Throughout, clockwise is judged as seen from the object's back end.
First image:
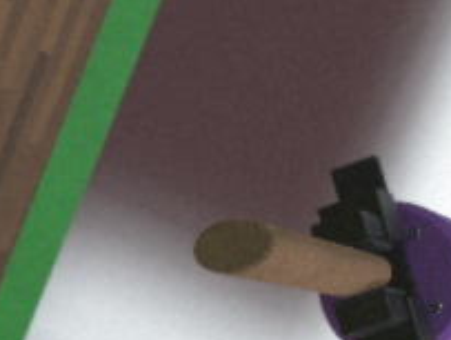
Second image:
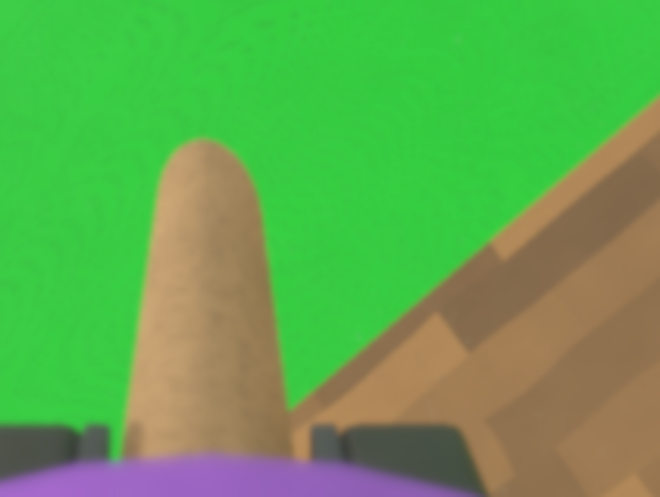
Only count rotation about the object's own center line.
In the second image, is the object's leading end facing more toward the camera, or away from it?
Away
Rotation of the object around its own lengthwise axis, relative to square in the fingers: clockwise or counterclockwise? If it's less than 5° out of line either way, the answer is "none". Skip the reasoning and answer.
Counterclockwise
